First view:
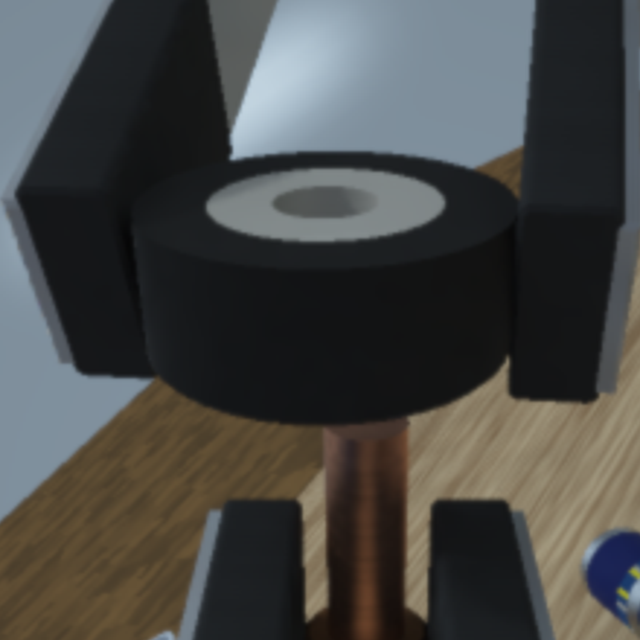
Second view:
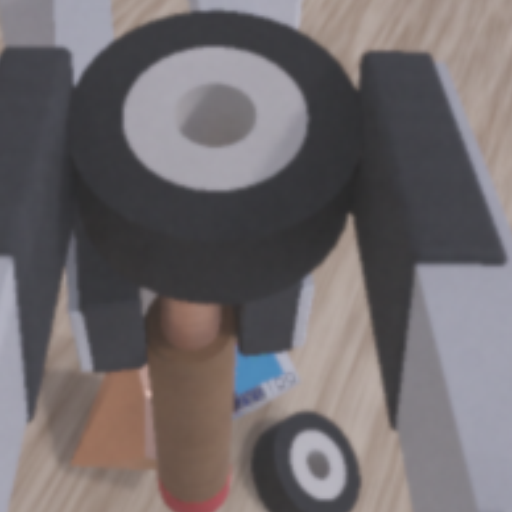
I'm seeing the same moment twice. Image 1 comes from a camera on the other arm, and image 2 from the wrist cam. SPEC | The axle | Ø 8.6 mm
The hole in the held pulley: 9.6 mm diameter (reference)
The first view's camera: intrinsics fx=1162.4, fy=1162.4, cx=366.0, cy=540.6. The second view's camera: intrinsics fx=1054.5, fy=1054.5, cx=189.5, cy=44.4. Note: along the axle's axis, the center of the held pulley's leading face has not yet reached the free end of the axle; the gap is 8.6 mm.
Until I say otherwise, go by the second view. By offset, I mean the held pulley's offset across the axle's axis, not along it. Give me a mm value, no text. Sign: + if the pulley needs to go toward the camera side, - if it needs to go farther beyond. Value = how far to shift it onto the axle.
2.2

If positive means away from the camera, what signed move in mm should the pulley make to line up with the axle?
-2.2 mm

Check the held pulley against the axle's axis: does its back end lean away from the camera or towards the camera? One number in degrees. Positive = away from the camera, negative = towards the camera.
+3

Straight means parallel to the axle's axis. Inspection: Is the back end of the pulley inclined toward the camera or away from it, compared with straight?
The back end is inclined 3° away from the camera.

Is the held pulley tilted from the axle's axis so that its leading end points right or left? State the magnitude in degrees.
0°
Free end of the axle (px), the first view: [366, 422]
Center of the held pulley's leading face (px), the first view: [329, 347]
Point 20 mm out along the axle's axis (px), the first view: [366, 222]
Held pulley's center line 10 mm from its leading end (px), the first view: [327, 244]
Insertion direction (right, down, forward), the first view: [0.00, 0.86, 0.50]
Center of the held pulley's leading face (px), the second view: [214, 185]
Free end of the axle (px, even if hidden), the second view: [188, 236]
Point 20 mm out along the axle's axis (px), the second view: [186, 147]
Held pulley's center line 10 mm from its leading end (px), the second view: [214, 135]
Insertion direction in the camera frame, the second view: [0.01, 0.65, 0.76]
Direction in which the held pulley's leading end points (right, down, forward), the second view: [0.01, 0.68, 0.73]
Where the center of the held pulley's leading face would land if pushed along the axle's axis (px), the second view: [213, 221]
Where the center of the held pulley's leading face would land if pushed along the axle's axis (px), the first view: [331, 429]

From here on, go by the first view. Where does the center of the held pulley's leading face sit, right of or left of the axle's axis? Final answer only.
Left

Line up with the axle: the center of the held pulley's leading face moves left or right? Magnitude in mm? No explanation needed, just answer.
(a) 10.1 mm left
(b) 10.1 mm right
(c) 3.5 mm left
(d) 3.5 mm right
d
